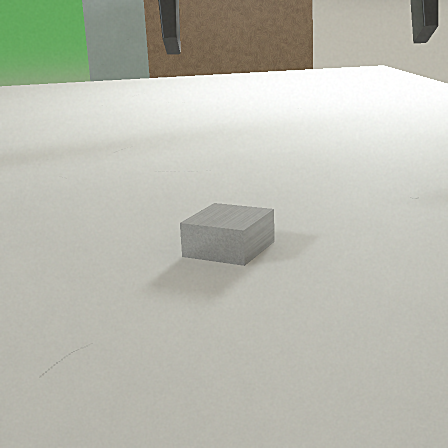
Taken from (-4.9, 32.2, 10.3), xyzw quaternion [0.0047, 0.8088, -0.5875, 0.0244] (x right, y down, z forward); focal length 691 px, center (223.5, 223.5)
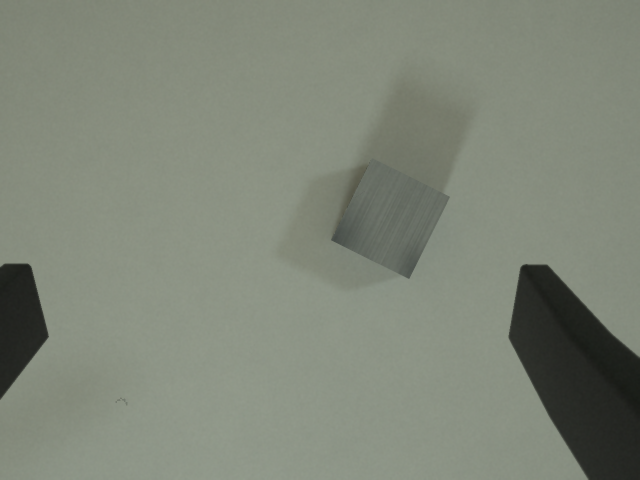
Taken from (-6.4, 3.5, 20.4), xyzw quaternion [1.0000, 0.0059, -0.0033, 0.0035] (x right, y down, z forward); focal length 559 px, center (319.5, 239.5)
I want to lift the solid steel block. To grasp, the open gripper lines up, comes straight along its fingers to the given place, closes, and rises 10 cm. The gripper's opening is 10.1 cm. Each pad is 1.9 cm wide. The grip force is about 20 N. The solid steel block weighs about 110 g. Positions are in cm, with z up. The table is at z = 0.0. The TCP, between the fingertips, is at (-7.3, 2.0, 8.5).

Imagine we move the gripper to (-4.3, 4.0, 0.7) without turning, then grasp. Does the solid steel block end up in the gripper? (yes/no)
yes
